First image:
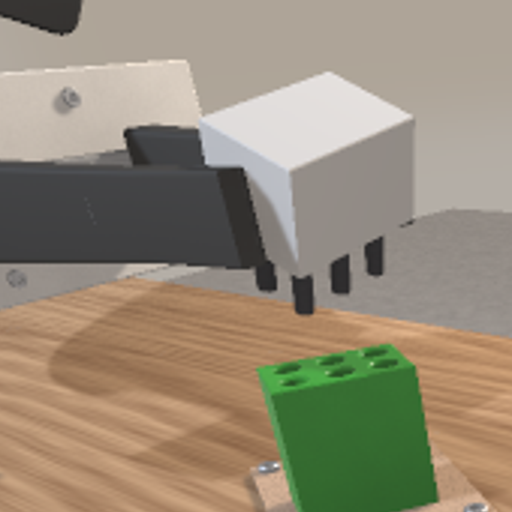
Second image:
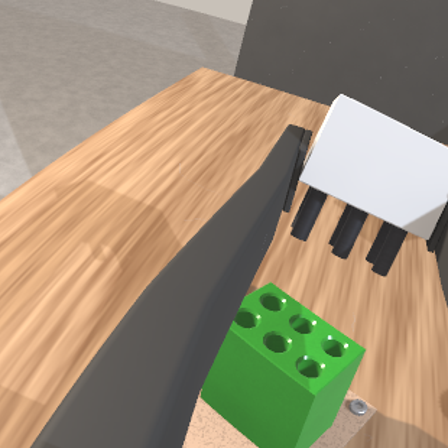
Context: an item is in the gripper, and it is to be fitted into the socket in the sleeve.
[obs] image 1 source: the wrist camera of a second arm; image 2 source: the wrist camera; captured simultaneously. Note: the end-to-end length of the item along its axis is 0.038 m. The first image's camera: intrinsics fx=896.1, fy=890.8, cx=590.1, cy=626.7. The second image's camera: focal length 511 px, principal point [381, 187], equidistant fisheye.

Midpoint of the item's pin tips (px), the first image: [322, 278]
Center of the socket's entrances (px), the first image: [334, 366]
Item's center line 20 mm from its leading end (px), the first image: [316, 200]
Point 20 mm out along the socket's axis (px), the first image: [317, 290]
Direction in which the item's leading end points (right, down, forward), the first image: [-0.17, 0.58, 0.80]
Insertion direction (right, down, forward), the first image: [0.06, 0.83, 0.56]
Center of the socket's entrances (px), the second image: [290, 332]
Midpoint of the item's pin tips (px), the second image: [337, 250]
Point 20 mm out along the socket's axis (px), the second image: [306, 280]
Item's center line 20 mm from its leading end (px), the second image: [368, 186]
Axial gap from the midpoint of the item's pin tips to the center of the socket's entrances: 25.0 mm
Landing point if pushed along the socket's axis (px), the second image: [315, 315]
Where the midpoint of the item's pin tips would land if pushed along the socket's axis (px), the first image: [344, 378]

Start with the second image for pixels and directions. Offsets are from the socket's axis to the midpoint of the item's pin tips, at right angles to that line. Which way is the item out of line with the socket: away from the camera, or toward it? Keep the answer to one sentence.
It is out of line away from the camera.

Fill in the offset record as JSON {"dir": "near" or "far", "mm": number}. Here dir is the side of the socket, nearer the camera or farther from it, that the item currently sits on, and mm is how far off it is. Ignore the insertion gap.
{"dir": "far", "mm": 11.1}

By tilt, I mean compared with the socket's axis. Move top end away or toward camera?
toward

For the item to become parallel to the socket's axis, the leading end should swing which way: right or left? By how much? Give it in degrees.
Right, 7 degrees

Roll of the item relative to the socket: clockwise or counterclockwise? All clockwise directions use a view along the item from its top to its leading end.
Counterclockwise

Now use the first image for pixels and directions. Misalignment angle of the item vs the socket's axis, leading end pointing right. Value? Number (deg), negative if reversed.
-7

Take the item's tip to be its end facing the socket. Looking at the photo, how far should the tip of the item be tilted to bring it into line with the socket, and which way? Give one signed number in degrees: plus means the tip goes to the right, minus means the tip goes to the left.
7°
